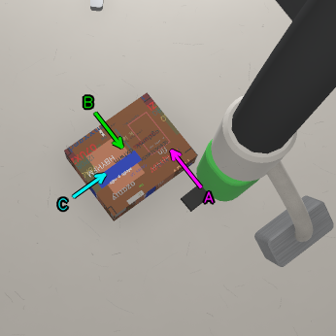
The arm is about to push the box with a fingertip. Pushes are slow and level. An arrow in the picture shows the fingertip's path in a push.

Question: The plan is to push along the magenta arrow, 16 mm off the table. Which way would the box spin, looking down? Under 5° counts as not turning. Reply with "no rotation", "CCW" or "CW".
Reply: CCW
